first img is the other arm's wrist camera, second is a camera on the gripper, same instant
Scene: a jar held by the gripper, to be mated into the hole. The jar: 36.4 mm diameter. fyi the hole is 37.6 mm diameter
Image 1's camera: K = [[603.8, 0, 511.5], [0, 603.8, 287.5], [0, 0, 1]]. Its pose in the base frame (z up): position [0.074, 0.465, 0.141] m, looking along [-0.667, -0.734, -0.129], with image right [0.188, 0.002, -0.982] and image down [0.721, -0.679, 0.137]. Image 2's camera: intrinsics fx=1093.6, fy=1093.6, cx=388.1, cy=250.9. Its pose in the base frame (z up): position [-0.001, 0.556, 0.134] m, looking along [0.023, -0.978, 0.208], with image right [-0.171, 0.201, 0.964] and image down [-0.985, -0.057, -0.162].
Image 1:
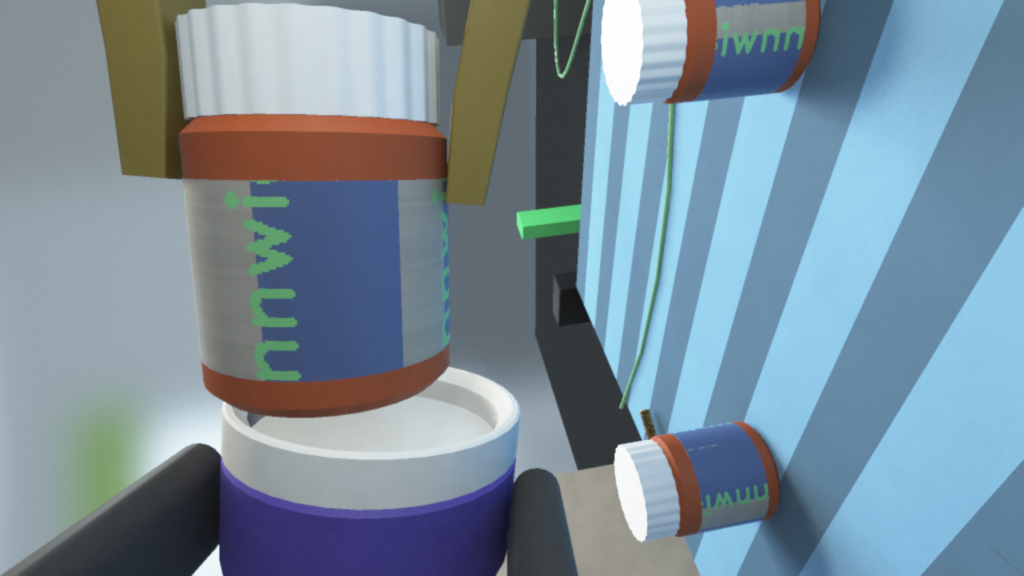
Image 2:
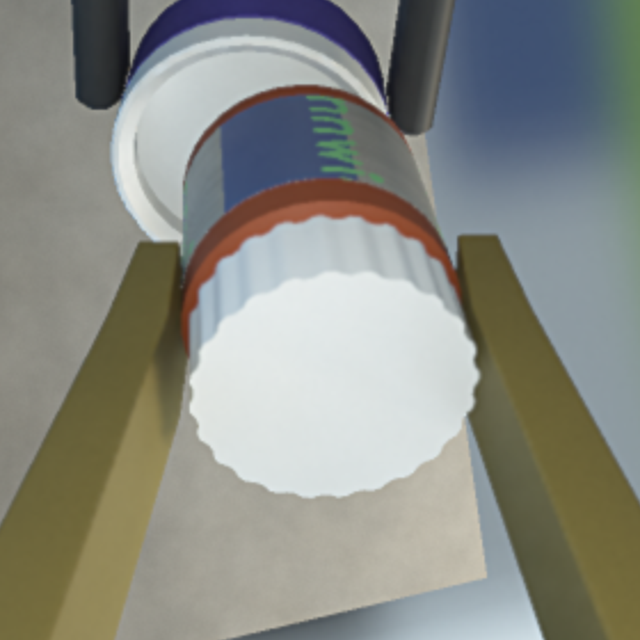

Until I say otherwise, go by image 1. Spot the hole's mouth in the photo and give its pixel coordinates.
[379, 396]

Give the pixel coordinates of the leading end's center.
[334, 375]

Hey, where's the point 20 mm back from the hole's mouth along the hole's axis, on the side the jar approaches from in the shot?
[386, 268]

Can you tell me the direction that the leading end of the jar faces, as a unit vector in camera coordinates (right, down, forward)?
[-0.01, 0.98, 0.20]

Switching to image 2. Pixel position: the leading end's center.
[300, 186]

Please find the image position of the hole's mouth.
[253, 167]

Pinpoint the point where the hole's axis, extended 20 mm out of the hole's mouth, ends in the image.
[248, 240]

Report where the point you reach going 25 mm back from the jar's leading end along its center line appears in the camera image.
[316, 274]

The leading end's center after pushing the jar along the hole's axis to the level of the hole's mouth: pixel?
[300, 178]

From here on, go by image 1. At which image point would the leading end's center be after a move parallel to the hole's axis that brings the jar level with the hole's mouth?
[333, 389]

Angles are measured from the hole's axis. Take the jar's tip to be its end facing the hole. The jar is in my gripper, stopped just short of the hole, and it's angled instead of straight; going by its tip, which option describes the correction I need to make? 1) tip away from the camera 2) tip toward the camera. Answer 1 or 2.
2

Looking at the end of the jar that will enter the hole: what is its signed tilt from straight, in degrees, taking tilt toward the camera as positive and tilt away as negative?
-2°

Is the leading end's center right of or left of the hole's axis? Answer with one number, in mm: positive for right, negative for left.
-7.0

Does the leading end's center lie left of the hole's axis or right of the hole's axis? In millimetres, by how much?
Left, 7.0 mm

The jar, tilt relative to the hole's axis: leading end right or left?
Right

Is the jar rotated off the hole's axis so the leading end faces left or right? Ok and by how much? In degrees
Right, 5°

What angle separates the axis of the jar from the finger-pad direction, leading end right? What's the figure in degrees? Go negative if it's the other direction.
+5

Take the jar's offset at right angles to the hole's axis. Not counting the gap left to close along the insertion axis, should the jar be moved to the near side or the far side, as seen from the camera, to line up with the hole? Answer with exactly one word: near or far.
near

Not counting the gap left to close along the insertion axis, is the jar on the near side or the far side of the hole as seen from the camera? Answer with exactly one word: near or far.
far

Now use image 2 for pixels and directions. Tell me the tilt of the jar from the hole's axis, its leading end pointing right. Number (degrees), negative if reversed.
-5
